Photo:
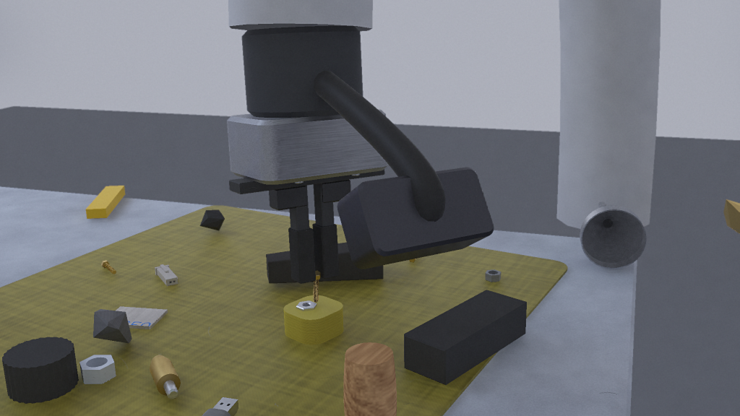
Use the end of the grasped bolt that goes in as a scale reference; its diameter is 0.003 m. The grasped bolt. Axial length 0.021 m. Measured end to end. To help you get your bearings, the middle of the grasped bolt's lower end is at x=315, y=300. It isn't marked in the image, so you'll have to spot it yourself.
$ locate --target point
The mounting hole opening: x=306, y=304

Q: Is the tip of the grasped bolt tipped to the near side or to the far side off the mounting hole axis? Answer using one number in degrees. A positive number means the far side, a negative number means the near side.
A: 18
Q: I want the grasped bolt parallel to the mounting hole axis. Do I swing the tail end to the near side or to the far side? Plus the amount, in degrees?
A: Far side, 18°
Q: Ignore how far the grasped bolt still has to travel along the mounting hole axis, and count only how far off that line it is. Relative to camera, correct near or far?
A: Near
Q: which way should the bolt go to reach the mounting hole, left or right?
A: left
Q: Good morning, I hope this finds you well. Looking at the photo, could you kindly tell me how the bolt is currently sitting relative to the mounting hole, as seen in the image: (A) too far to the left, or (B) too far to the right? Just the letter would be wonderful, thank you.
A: B
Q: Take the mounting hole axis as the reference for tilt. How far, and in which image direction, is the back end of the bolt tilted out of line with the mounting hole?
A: 3° to the right
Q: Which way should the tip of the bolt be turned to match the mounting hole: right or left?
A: Right
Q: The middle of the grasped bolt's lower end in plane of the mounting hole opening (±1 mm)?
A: Yes
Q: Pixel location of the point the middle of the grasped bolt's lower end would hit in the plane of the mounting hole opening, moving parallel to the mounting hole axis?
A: x=315, y=301
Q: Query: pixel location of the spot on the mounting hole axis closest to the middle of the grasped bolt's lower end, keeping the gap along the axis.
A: x=306, y=303
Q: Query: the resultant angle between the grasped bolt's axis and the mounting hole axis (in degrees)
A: 18°
